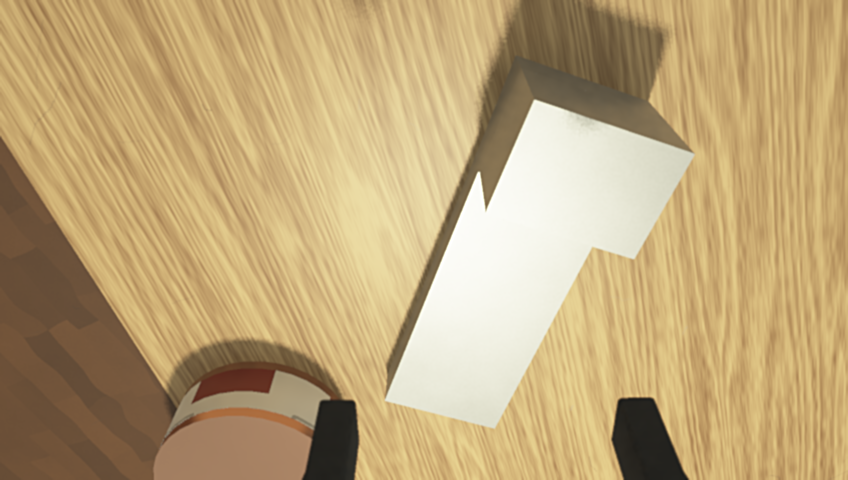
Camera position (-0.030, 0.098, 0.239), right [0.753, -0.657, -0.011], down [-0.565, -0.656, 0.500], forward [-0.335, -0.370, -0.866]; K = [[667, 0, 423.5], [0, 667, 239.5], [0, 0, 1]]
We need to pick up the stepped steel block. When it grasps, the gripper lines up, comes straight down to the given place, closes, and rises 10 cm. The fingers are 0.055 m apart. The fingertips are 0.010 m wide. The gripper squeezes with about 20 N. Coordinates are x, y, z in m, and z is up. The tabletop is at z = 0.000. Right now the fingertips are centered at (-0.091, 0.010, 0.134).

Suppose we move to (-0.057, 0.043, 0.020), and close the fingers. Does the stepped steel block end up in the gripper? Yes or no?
No
